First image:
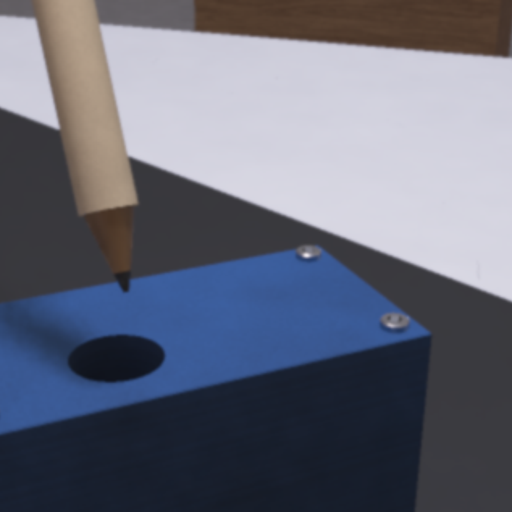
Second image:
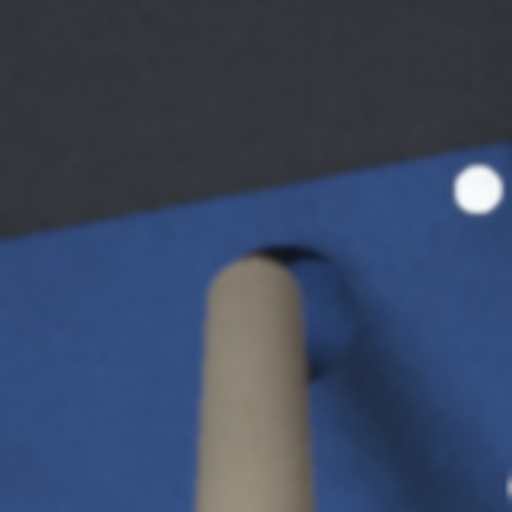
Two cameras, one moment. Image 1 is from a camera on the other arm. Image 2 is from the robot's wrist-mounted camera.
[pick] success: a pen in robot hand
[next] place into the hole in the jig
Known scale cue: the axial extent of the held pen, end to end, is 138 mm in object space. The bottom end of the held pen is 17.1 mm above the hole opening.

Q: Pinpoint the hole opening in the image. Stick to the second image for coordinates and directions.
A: (284, 316)
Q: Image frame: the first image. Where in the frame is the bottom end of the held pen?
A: (126, 292)
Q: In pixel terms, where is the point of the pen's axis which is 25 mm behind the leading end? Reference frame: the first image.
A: (96, 153)
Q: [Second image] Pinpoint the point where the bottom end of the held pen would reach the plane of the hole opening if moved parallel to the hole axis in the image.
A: (269, 259)
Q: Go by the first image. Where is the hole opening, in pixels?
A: (116, 357)
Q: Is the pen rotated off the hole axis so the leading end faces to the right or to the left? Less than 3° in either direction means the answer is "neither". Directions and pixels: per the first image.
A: right
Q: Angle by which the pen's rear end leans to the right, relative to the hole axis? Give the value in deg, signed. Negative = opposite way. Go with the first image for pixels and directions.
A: -8
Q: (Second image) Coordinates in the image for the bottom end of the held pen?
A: (254, 252)
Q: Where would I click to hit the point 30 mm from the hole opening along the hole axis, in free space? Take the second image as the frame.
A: (258, 311)
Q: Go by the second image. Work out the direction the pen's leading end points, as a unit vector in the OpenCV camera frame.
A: [-0.05, -0.39, 0.92]
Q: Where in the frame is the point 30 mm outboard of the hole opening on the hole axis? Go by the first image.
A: (106, 211)
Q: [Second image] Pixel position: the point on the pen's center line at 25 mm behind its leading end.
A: (254, 342)
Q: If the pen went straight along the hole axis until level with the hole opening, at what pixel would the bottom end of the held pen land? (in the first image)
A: (131, 375)
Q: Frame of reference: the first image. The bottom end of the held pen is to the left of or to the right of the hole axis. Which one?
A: right
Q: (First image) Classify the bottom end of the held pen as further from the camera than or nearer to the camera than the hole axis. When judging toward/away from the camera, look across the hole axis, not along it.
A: nearer
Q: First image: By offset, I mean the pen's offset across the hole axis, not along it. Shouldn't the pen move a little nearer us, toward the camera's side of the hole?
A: No
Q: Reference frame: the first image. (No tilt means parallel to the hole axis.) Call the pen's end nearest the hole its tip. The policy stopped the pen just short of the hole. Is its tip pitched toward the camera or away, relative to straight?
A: Its tip is pitched toward the camera.
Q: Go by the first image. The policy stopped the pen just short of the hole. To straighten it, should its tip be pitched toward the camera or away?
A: Its tip should be pitched away from the camera.
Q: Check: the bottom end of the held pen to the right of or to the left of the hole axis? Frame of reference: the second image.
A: left
